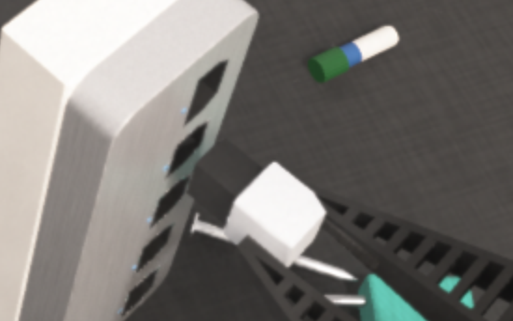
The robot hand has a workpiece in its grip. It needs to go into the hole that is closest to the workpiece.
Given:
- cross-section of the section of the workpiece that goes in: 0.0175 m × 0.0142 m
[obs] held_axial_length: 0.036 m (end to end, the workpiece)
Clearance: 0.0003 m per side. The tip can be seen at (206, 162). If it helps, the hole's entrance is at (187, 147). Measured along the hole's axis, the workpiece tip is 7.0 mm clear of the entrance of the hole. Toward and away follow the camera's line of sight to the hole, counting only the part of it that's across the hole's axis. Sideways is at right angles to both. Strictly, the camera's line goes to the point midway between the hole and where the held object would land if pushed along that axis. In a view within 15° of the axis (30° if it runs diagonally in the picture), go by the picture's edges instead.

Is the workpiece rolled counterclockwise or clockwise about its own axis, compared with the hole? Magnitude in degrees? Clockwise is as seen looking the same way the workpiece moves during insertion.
Counterclockwise, 2.7 degrees
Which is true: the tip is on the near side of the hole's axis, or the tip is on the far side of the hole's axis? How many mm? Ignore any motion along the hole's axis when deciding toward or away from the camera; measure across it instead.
Can't tell exactly from this view: somewhere between 2 mm to the near side and 8 mm to the far side. I'd look again from closer, or from another side.
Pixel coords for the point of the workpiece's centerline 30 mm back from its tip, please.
(287, 230)
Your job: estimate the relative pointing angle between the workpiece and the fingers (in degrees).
0.0 degrees
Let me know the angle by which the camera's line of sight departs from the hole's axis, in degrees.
76.4 degrees
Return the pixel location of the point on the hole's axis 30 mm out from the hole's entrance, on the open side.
(267, 215)
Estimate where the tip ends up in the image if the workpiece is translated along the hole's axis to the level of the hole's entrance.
(188, 147)
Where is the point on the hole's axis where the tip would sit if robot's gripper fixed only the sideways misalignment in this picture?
(206, 162)
